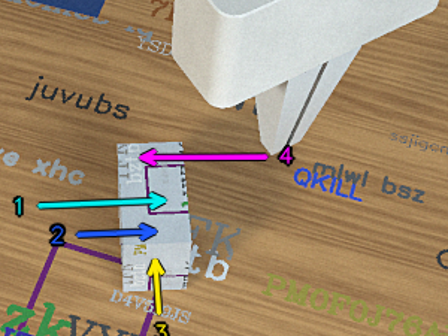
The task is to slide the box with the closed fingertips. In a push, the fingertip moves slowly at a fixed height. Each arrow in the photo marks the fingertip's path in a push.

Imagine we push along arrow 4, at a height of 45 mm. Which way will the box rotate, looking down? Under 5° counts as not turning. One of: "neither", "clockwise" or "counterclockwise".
counterclockwise
